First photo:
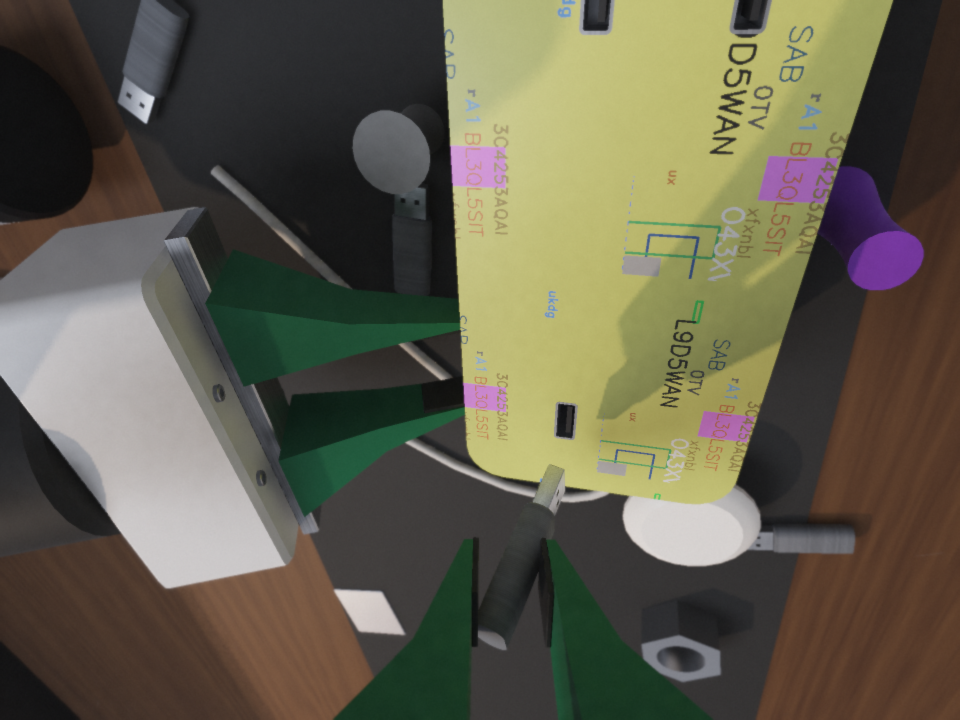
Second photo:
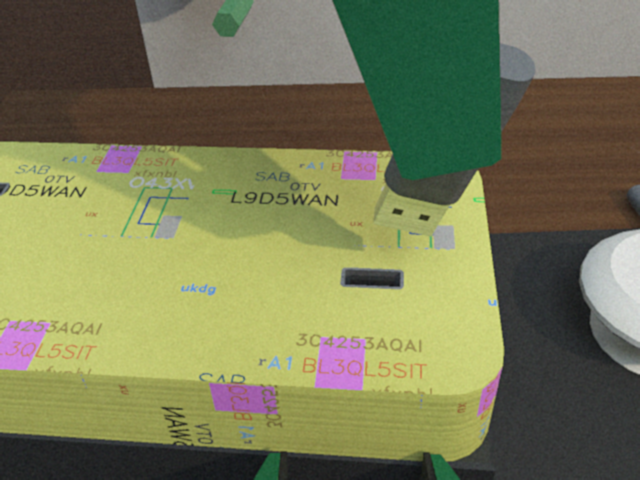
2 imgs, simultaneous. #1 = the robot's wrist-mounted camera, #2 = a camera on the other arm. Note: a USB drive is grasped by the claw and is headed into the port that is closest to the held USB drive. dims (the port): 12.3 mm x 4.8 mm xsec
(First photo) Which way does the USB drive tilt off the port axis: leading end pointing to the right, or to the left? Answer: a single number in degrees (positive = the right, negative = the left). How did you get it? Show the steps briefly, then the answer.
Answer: Leading end at [557, 477]
30 mm back along its center line: [513, 582]
If it were straight, that would be at [541, 574]
The difference has a component of 27.6 px to the left
At about 4.38 px/mm, that's 27.6 / 4.38 = 6.3 mm
Its back end leans asin(6.3 / 30) = 12° that way, so its leading end points to the right
Answer: 12
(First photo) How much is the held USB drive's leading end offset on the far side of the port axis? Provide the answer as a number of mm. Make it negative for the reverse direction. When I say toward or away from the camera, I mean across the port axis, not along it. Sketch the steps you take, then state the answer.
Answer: The first photo: leading end at [557, 477], port at [565, 421]
The second photo: leading end at [402, 222], port at [372, 278]
Let g be the gap along the axis, d the offset away from the first photo's camera, and s the offset to the right in the first photo
s ≈ 0.2 mm
In the first photo it looks 15.1 mm out along the axis: 0.65 g + 0.76 d = 15.1
In the second photo it looks 5.8 mm across the axis (right is positive): 1.0 d + 0.09 s = 5.8
Solving: g = 16.5 mm, d = 5.8 mm
Answer: 5.8
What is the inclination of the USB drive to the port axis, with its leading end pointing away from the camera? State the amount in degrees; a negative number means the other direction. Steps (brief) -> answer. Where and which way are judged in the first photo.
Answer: If it were straight, the USB drive would be seen about 46° from end-on
It's seen about 63° from end-on
Its back end leans 63 - 46 = 17° further from the camera, so its leading end points nearer to the camera
Answer: -17
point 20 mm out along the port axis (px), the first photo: [557, 471]
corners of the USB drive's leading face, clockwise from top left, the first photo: [548, 463], [565, 468], [565, 491], [549, 485]
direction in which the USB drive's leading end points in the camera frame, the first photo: [0.42, -0.71, 0.56]
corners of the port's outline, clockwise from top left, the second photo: [344, 269], [400, 271], [400, 287], [343, 284]
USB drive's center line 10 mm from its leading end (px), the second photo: [418, 192]
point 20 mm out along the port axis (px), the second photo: [373, 206]
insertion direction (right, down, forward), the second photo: [0.04, 0.75, 0.66]
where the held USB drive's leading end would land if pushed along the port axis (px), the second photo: [399, 280]
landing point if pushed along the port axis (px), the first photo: [563, 436]
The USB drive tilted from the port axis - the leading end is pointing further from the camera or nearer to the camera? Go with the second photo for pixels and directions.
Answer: further
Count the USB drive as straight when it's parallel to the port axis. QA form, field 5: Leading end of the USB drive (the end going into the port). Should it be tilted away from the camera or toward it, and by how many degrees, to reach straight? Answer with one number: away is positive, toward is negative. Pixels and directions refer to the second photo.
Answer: -14°
